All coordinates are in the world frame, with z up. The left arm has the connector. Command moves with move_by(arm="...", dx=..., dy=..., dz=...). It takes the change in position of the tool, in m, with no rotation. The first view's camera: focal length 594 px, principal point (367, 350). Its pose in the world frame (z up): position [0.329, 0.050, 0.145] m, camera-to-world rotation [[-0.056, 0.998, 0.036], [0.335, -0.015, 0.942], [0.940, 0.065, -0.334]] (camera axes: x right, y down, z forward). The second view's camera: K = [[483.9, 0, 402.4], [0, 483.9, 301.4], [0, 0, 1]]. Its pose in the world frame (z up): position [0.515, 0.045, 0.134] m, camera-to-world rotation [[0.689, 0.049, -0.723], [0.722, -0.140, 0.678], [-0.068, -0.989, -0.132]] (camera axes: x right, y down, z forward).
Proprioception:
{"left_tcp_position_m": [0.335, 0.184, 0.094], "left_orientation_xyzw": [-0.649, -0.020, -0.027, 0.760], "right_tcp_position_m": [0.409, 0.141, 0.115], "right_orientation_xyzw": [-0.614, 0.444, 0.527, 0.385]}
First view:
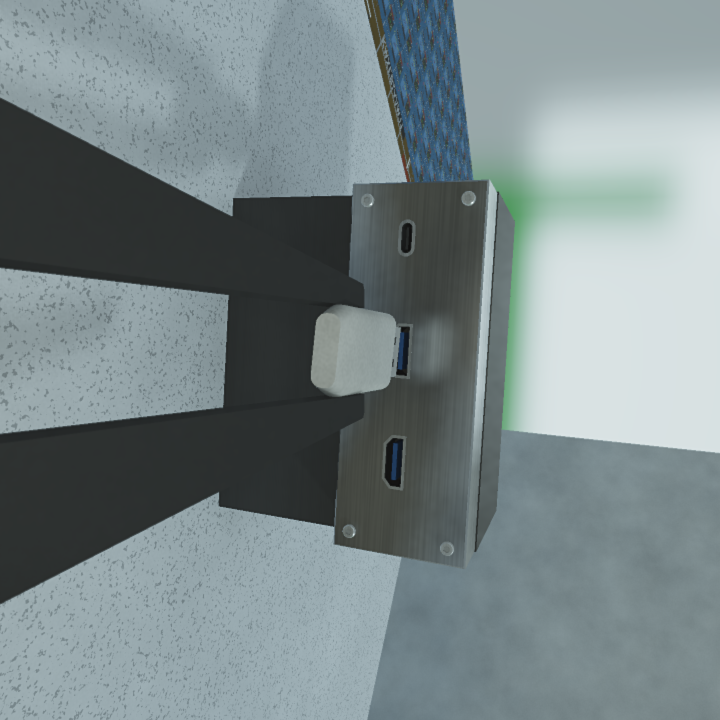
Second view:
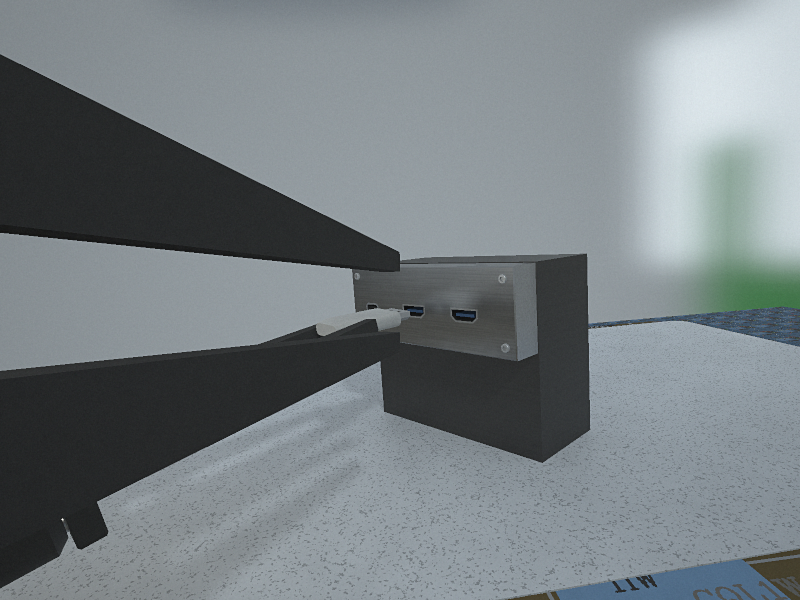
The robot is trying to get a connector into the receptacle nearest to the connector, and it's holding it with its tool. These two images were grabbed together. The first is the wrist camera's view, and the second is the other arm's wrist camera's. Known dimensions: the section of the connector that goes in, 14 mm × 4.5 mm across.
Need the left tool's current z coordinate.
0.094
